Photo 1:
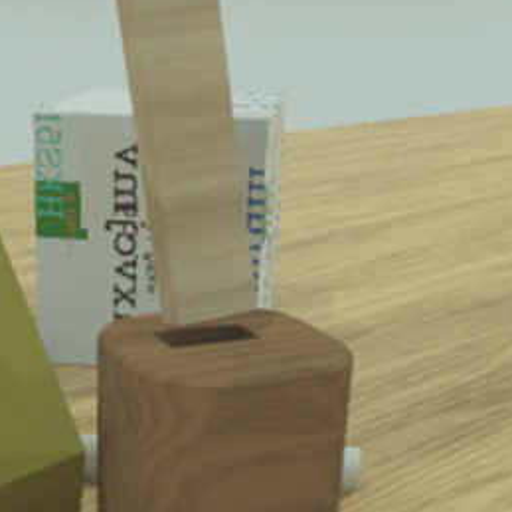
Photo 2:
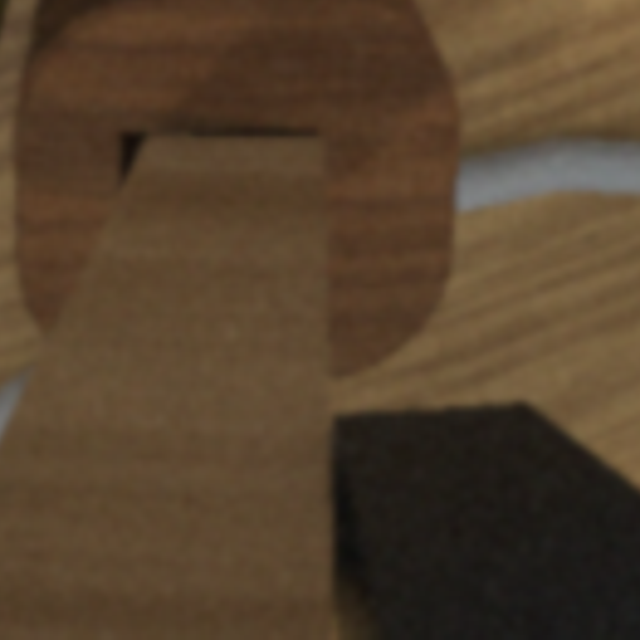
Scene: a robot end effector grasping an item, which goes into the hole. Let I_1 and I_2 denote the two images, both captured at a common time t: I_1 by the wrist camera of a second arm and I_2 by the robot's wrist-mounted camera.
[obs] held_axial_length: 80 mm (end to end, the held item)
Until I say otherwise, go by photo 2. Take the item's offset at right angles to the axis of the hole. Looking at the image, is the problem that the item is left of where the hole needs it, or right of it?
It's right of it.
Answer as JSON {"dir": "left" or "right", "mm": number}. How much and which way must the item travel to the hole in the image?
{"dir": "left", "mm": 1.3}
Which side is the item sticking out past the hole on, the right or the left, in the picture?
right
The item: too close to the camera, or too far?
Too close
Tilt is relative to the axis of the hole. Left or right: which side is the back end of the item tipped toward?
Left
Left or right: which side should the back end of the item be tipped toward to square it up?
Right
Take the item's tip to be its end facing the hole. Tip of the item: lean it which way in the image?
Left
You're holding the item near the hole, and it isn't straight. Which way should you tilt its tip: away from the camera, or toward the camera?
toward
